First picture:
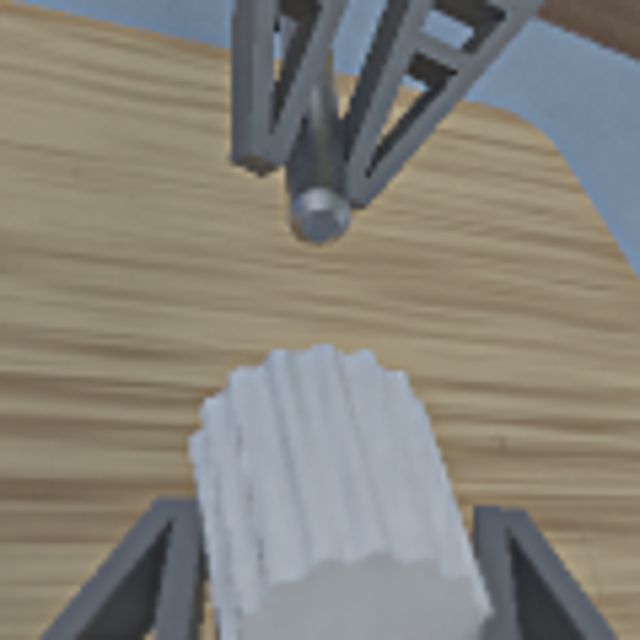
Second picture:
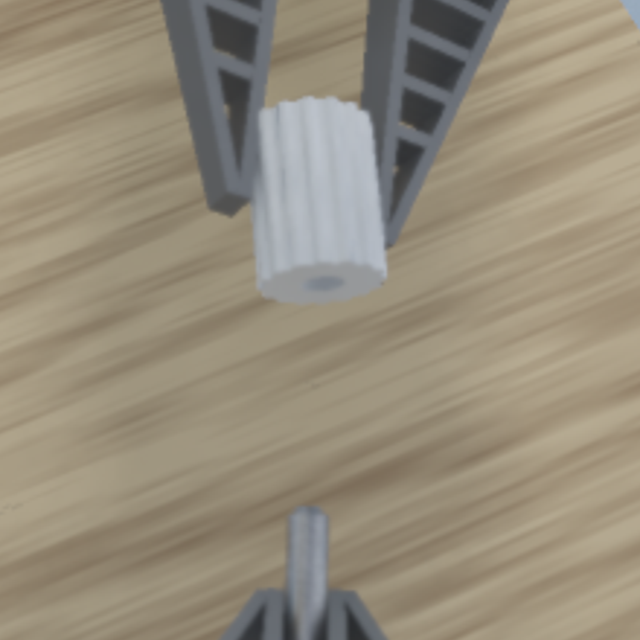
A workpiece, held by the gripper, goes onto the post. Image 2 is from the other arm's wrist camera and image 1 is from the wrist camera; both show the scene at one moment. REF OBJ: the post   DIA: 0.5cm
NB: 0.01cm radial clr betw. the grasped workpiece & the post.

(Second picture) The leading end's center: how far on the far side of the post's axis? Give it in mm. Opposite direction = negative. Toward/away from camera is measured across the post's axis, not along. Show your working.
The second picture: leading end at [323, 284], post at [308, 507]
The first picture: leading end at [309, 441], post at [320, 225]
Let g be the gap along the axis, d the offset away from the second picture's camera, and s the offset to the right in the second picture
s ≈ 1.1 mm
In the second picture it looks 26.8 mm out along the axis: 0.99 g - 0.11 d = 26.8
In the first picture it looks 14.0 mm out along the axis: 0.49 g + 0.74 d - 0.47 s = 14.0
Solving: g = 27.2 mm, d = 1.6 mm
Answer: 1.6

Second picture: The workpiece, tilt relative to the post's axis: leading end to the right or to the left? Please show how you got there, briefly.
Leading end at [323, 284]
10 mm back along its center line: [315, 204]
If it were straight, that would be at [324, 205]
The difference has a component of 9.5 px to the left
At about 8.23 px/mm, that's 9.5 / 8.23 = 1.2 mm
Its rear end leans asin(1.2 / 10) = 7° that way, so its leading end points to the right
Answer: Right
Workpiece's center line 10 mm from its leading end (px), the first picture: [333, 542]
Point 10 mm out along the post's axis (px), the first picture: [325, 291]
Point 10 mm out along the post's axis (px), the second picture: [310, 421]
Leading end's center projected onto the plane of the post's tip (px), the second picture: [317, 509]
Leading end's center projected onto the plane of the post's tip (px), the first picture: [297, 236]

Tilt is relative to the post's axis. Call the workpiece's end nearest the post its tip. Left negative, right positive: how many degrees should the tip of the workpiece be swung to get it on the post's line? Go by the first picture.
6°

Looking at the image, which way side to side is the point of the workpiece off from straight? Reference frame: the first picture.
Left

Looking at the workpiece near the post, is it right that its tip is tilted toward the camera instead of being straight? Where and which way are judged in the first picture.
Yes

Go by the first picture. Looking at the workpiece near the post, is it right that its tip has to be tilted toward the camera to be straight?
No
